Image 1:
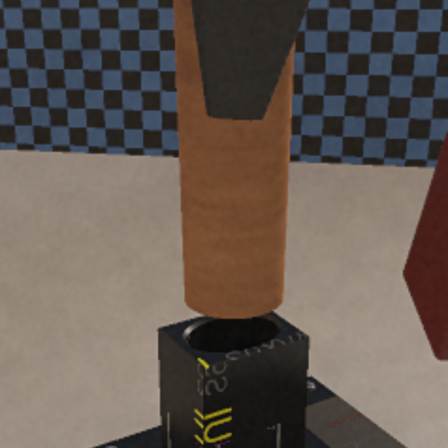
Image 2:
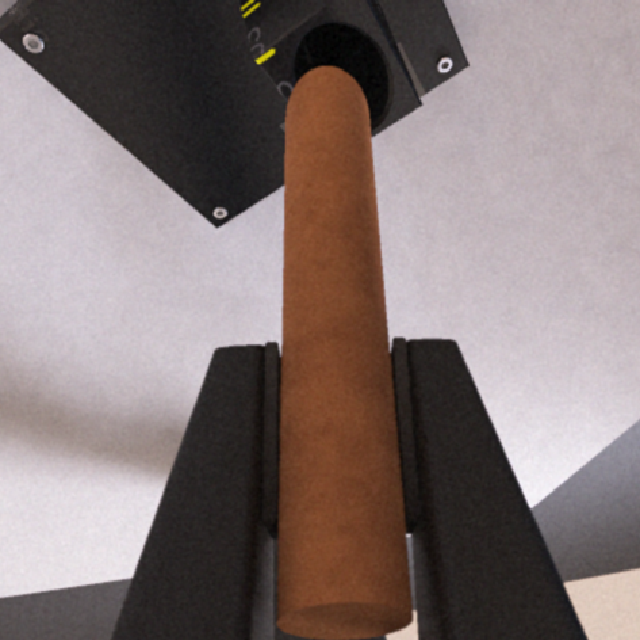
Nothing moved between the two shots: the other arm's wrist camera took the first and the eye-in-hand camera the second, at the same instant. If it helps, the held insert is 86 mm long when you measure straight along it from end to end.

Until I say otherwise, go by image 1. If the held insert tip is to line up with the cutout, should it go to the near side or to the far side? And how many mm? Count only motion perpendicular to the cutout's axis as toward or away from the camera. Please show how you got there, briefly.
Image 1: leading end at [233, 298], cutout at [232, 331]
Image 2: leading end at [327, 126], cutout at [344, 83]
Let g be the gap along the axis, d the offset away from image 1's camera, and s the offset to the right in image 1
s ≈ 0.3 mm
In image 1 it looks 7.4 mm out along the axis: 0.88 g + 0.48 d = 7.4
In image 2 it looks -5.2 mm across the axis (right is positive): 0.94 d - 0.35 s = -5.2
Solving: g = 11.4 mm, d = -5.4 mm
=> 5.4 mm to the far side

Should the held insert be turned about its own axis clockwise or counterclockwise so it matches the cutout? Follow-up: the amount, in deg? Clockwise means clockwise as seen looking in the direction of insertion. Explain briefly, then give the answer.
Across its leading end, its midline runs from [185, 299] to [282, 297]
Matched to the cutout, that would run from [191, 313] to [274, 283]
So it's rolled about 29° clockwise
=> 29 degrees counterclockwise

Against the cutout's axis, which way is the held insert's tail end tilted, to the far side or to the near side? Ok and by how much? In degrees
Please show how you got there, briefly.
If it were straight, the held insert would be seen about 64° from end-on
It's seen about 53° from end-on
Its tail end leans 64 - 53 = 11° to the near side, so its leading end points to the far side
=> 11 degrees to the near side

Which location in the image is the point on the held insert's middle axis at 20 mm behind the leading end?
[234, 222]

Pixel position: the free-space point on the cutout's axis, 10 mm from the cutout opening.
[232, 293]

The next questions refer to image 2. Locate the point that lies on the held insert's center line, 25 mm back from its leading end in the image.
[331, 227]

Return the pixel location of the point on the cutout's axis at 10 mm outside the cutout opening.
[355, 117]

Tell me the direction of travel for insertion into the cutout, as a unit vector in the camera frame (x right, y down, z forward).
[-0.21, -0.86, 0.47]

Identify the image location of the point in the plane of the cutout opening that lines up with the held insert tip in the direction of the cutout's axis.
[316, 87]

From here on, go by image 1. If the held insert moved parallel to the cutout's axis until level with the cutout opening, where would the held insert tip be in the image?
[233, 342]

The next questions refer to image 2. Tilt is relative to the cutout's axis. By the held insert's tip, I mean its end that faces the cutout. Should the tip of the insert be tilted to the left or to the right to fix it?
The tip should be tilted to the left.

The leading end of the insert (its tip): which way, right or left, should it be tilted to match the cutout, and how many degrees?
Left, 9°
